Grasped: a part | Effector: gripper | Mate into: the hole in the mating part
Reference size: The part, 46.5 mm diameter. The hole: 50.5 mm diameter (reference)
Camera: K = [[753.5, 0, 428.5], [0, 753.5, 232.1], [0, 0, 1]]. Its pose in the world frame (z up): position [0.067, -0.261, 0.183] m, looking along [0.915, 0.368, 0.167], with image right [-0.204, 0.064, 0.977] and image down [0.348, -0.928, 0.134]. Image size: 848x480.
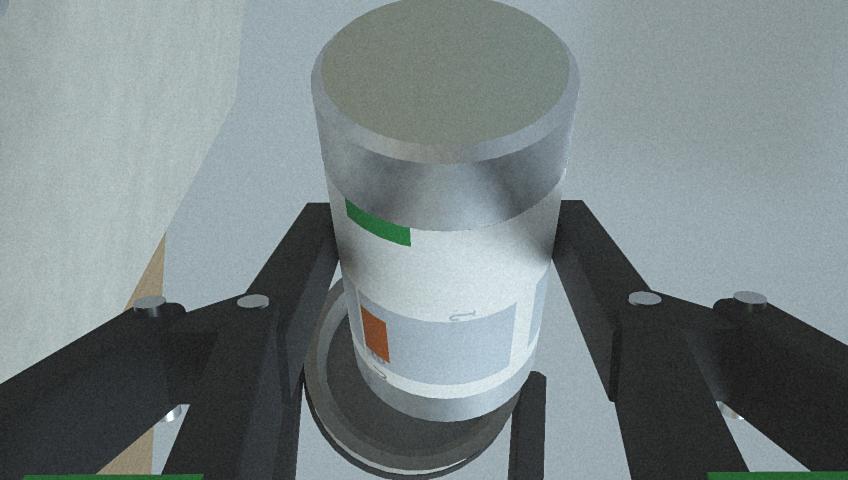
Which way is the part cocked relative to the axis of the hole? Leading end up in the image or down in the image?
Down
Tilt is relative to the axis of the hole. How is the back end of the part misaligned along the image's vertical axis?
Tilted up
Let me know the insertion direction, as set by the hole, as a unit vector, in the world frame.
[0.99, 0.00, 0.12]
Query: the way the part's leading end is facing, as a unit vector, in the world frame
[0.91, -0.34, 0.23]
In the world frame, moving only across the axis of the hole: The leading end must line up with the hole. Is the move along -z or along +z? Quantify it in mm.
-z, 6.5 mm
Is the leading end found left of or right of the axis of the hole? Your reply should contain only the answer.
Right
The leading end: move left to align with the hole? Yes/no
Yes
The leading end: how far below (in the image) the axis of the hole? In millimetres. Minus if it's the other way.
0.2
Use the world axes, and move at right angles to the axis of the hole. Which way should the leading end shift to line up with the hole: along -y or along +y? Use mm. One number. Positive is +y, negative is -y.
-0.2
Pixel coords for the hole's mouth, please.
(415, 355)
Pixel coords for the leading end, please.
(445, 343)
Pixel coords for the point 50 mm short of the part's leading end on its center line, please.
(444, 211)
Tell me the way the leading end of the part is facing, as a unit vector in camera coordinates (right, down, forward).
[0.02, 0.66, 0.75]
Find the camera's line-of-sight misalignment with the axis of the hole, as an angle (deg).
13°
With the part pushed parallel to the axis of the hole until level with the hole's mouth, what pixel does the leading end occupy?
(438, 356)
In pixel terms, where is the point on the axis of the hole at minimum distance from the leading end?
(419, 341)
